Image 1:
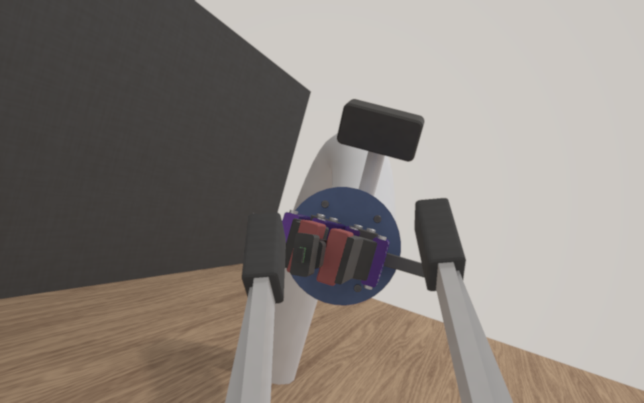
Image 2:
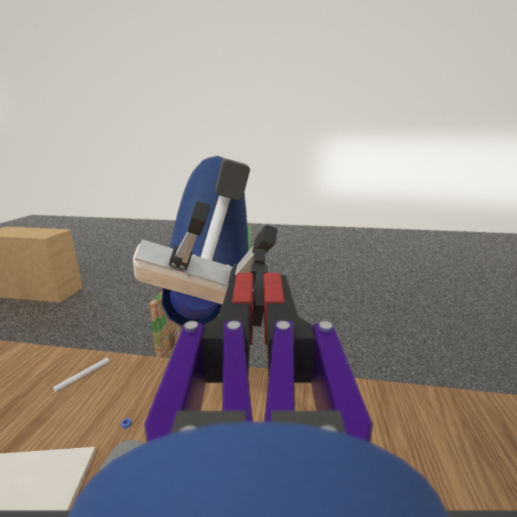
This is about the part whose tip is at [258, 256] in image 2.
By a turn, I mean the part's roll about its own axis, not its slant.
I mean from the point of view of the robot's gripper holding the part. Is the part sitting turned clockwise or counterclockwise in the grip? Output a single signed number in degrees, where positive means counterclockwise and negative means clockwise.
-7
